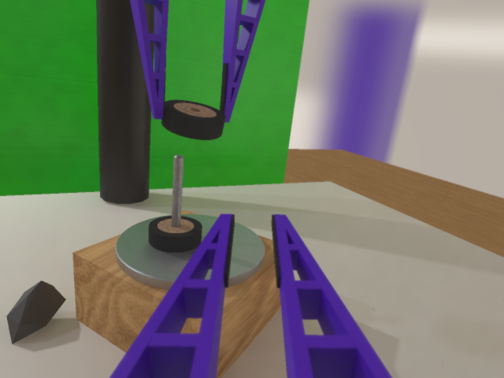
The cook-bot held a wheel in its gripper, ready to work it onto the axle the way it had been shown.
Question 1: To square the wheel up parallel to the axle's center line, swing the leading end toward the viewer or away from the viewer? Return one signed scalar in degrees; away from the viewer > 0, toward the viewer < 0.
-11
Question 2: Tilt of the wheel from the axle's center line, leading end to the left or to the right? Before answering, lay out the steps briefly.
Leading end at (192, 128)
10 mm back along its center line: (194, 113)
If it were straight, that would be at (193, 112)
The difference has a component of 1.7 px to the right
At about 1.61 px/mm, that's 1.7 / 1.61 = 1.1 mm
Its back end leans asin(1.1 / 10) = 6° that way, so its leading end points to the left
Answer: left
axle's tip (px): (179, 155)
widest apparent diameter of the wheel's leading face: 62 px
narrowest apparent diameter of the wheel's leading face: 19 px
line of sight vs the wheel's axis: 72°
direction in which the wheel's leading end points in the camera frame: [-0.24, 0.86, 0.44]
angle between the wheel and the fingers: 13°
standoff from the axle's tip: 21.5 mm
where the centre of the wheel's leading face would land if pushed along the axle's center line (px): (190, 161)
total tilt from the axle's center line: 13°
